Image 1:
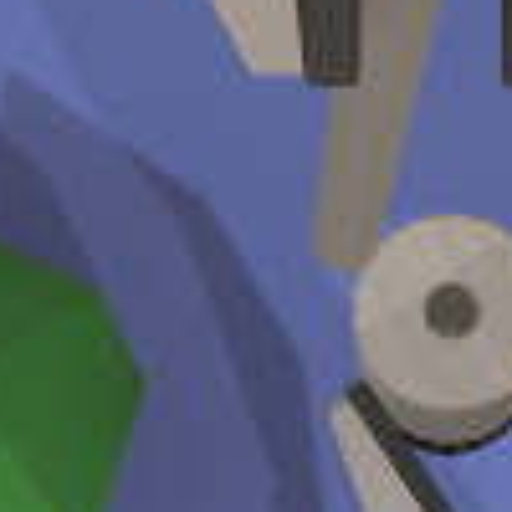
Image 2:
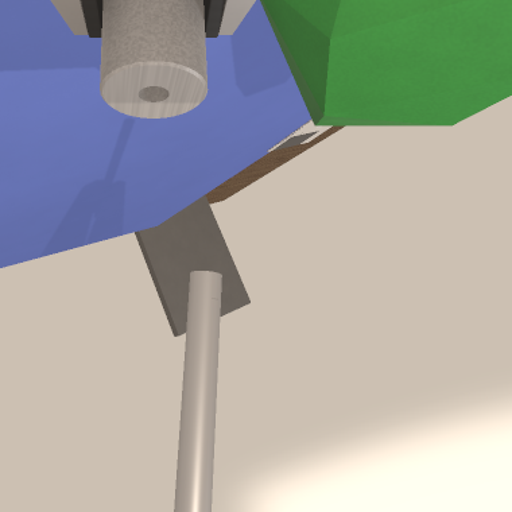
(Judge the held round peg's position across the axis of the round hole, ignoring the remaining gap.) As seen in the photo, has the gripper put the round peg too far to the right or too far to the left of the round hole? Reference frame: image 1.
It has put it too far to the left.

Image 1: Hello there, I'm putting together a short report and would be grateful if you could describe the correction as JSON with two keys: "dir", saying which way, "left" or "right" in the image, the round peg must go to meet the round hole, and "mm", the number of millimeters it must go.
{"dir": "right", "mm": 8}

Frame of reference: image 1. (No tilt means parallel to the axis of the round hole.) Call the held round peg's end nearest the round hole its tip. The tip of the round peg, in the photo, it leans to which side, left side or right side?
left

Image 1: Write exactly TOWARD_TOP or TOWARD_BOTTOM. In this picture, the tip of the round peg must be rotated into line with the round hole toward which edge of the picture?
TOWARD_TOP

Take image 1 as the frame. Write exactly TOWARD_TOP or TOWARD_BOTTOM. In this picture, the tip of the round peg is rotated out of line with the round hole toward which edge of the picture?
TOWARD_BOTTOM

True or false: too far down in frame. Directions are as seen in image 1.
True

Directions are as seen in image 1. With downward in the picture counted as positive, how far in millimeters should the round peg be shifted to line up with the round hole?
-1 mm
